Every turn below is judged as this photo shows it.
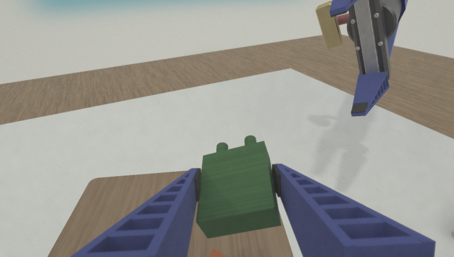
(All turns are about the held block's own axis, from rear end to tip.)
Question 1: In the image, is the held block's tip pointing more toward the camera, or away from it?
away
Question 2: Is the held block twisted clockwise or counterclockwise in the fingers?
counterclockwise
